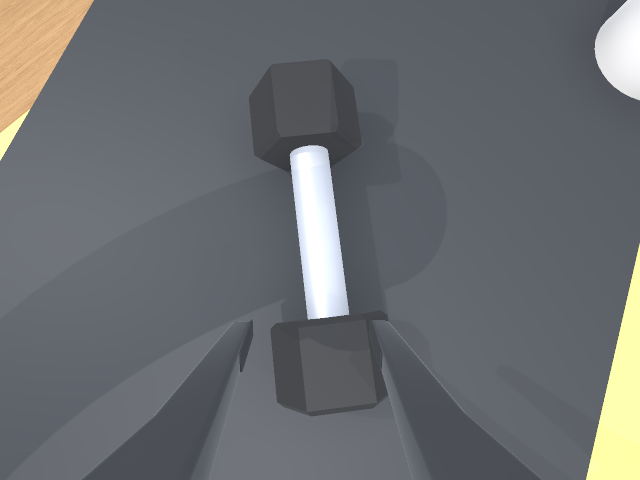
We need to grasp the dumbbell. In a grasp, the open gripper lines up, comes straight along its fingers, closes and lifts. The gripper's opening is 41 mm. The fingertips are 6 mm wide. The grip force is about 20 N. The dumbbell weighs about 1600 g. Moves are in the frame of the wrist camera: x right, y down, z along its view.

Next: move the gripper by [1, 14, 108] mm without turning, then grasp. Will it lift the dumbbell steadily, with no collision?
No.
